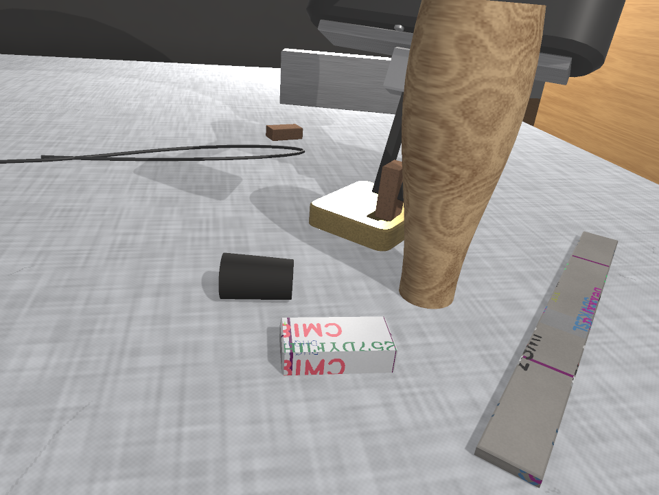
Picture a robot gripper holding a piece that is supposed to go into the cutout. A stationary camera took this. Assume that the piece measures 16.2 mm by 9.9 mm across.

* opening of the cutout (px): (383, 214)
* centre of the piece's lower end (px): (388, 214)
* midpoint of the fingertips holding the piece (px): (390, 197)
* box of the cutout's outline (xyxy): [365, 207, 401, 223]
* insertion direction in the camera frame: [-0.08, 0.89, 0.46]
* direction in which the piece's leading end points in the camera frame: [-0.10, 0.88, 0.46]
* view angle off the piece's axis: 67°
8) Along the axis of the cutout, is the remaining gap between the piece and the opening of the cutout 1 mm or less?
yes
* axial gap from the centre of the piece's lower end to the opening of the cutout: 0.3 mm
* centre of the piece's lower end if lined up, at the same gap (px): (383, 214)
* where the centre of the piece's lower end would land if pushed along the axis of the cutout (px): (388, 215)
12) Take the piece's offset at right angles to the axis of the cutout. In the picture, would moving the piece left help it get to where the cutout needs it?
Yes
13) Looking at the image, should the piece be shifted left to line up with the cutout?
Yes
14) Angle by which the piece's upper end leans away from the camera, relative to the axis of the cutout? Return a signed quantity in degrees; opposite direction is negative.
0
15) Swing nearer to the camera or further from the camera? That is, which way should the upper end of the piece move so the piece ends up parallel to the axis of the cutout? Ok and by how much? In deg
0°
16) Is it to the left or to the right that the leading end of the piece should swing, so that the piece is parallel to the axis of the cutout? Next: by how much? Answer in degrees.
right, 2°
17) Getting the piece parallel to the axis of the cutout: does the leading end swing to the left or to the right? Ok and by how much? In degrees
right, 2°
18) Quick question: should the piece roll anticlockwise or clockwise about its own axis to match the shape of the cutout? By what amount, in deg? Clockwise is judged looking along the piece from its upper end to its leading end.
clockwise, 7°
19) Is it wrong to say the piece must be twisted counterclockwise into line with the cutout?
Yes
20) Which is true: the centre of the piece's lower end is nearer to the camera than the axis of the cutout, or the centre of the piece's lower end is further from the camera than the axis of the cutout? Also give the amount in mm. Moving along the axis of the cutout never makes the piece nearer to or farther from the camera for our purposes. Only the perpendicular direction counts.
0.0 mm
